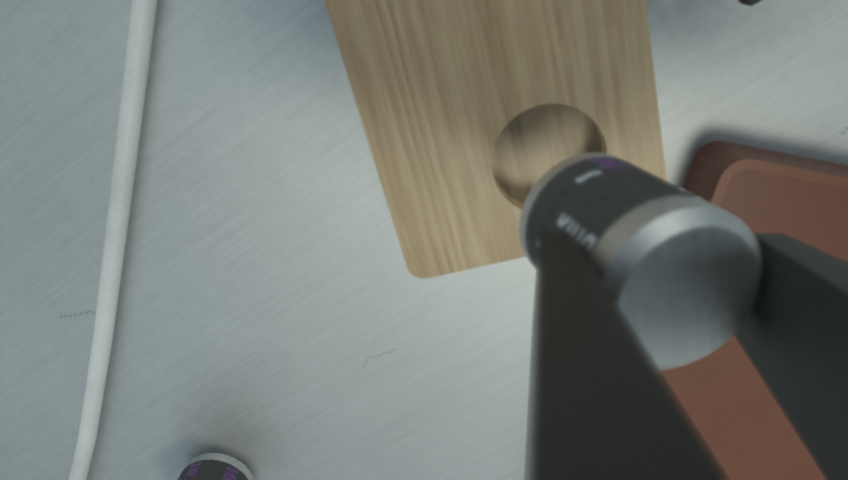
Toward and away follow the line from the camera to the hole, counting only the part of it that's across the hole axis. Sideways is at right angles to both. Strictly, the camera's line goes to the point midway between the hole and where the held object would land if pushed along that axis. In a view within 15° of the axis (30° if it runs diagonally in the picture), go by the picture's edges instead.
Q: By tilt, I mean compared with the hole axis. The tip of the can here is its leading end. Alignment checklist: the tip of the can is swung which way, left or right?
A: left
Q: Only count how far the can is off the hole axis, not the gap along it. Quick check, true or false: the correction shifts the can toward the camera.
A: True
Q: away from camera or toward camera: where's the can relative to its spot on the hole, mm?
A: away from camera, 1.1 mm
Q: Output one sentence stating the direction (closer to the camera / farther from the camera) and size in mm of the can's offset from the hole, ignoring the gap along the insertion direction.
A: The can is 1.1 mm farther from the camera.
